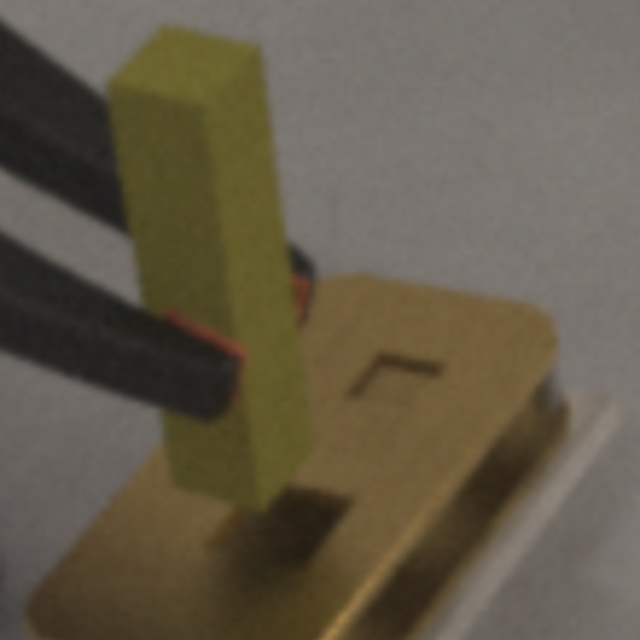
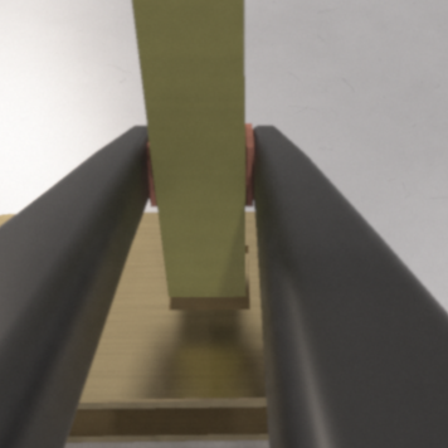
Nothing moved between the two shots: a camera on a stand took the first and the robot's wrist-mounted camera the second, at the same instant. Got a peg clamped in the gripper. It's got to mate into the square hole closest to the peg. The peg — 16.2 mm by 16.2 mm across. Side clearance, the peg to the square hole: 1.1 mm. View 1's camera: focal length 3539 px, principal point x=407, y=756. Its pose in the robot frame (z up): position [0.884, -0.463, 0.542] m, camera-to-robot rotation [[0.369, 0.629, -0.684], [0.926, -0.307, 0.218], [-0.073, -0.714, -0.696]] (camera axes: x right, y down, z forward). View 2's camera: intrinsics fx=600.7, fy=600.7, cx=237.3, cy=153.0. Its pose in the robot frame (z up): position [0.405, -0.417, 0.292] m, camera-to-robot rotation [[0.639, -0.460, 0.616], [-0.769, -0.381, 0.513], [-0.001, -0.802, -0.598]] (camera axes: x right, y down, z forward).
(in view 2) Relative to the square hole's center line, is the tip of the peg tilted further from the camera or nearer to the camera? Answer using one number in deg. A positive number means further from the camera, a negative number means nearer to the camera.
-4

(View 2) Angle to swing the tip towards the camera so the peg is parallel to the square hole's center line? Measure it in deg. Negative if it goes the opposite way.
-4

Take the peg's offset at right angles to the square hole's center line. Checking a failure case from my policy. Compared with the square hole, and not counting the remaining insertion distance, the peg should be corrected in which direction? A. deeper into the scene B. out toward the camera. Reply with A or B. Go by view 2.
A

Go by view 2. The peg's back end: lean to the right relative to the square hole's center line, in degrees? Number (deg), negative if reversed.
0

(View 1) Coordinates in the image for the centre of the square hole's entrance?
x=280, y=523

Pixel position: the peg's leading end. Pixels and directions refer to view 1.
x=243, y=469

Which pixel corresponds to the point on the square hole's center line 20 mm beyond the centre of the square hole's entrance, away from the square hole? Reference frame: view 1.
x=257, y=421

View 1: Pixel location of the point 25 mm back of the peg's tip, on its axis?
x=224, y=339

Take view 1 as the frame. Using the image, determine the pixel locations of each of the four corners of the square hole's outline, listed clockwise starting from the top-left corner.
x=258, y=477, x=359, y=498, x=302, y=570, x=200, y=547

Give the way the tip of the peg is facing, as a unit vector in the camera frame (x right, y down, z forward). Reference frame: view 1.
[0.08, 0.72, 0.68]

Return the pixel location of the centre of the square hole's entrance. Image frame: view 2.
x=210, y=276

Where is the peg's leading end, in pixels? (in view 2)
x=208, y=267

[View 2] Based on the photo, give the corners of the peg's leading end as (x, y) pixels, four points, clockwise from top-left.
x=174, y=240, x=245, y=240, x=245, y=296, x=168, y=297

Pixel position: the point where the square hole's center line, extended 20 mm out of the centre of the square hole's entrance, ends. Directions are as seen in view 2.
x=207, y=219

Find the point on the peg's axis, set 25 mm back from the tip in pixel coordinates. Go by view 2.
x=203, y=180

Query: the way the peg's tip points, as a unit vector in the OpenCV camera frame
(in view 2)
[0.01, 0.79, 0.61]

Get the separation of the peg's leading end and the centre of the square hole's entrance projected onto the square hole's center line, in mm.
10

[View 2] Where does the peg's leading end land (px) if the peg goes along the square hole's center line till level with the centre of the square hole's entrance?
x=209, y=293

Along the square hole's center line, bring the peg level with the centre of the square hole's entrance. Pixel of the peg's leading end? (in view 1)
x=254, y=517

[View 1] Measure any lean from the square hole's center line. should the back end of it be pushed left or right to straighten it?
left

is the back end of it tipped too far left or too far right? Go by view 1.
right
